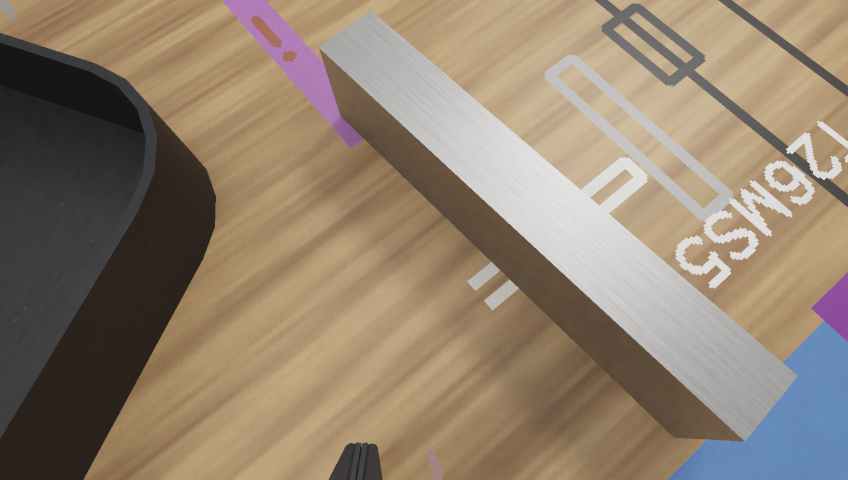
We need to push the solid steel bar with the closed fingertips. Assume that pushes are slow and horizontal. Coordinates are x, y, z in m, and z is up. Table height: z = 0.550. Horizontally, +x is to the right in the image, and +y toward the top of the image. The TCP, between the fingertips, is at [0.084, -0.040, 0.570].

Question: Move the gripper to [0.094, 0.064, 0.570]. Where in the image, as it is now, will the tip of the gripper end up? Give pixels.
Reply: [415, 41]

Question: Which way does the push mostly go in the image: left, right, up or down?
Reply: up

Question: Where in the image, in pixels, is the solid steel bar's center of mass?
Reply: [516, 216]

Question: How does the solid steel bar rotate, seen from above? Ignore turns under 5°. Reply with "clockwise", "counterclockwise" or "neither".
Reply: clockwise
